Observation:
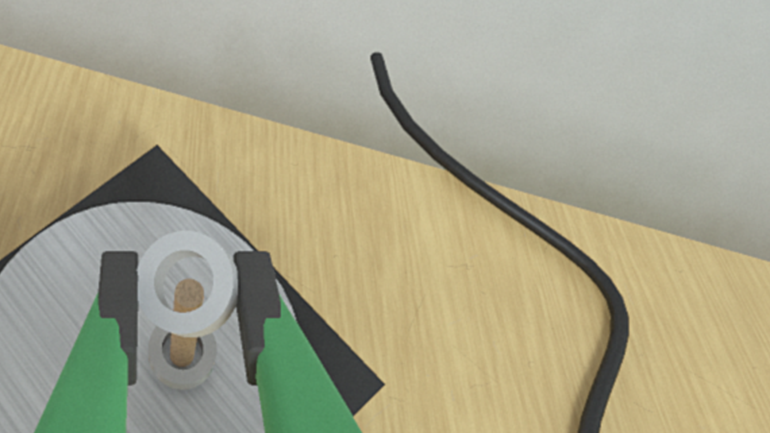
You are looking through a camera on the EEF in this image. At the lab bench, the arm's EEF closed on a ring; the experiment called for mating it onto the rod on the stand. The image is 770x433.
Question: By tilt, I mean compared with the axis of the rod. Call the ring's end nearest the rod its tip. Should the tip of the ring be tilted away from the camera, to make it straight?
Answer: No
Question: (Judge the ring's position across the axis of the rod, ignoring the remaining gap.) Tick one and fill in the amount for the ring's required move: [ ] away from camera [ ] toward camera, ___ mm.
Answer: Away from camera, 9.0 mm
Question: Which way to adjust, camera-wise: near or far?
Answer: Far.
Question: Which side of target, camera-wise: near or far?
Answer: Near.
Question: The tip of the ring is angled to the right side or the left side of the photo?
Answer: It is angled to the right side.
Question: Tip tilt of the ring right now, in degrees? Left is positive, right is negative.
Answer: -15.0°
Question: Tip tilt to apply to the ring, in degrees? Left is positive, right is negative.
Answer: +15.0°
